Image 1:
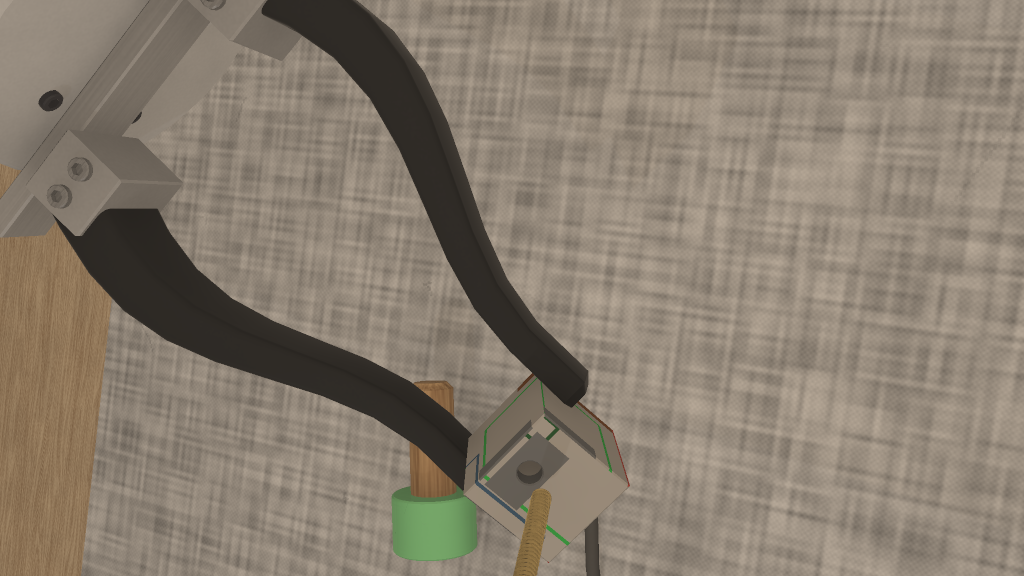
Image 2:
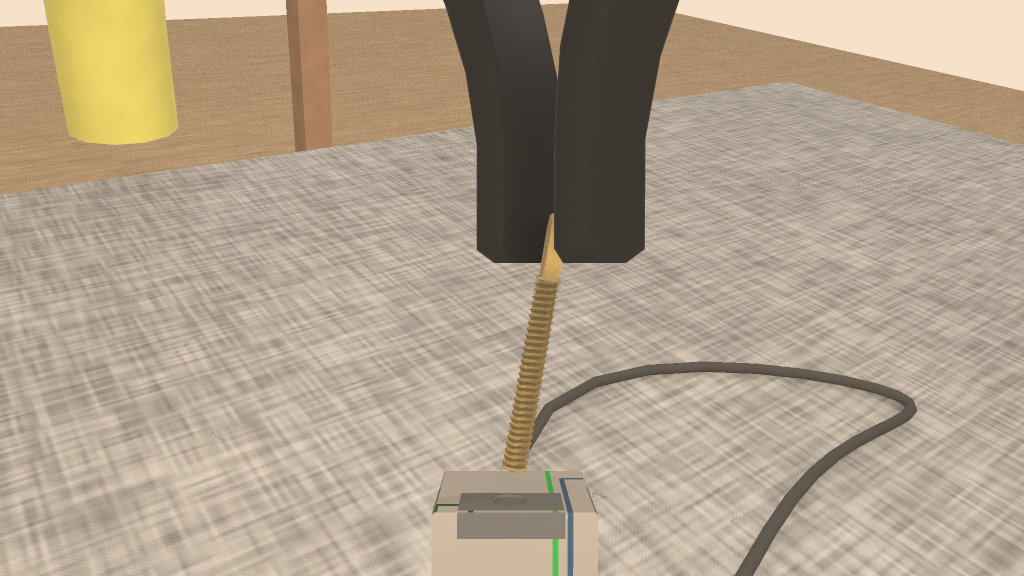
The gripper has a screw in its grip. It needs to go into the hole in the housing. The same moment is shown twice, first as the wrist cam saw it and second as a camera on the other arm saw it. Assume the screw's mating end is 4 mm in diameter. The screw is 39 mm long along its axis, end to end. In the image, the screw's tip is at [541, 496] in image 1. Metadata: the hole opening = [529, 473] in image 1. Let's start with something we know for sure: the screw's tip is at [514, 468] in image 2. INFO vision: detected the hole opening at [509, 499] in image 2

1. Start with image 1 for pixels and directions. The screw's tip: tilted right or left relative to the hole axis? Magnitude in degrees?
right, 10°

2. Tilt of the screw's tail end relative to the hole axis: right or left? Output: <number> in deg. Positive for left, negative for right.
+10

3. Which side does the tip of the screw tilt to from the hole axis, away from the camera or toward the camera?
toward

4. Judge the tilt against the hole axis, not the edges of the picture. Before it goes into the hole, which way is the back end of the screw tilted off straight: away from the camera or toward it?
The back end is tilted 4° away from the camera.

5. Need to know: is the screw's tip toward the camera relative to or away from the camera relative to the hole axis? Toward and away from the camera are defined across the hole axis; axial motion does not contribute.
away

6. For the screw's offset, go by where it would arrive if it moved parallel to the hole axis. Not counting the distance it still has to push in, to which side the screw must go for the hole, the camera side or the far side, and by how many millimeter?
To the camera side, 3 mm.
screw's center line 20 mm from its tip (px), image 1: [527, 564]
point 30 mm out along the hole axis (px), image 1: [536, 565]
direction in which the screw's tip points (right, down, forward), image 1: [0.16, -0.33, 0.93]
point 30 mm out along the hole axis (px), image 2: [510, 299]
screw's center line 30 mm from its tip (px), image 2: [548, 276]
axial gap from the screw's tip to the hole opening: 4 mm
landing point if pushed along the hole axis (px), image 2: [514, 493]
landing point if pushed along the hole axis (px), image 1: [540, 486]

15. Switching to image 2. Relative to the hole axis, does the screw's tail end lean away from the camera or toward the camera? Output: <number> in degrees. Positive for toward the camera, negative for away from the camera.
+4

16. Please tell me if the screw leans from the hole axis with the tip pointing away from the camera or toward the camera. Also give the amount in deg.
away, 4°

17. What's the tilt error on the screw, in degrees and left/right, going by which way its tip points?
10° left

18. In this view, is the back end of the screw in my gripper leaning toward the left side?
No
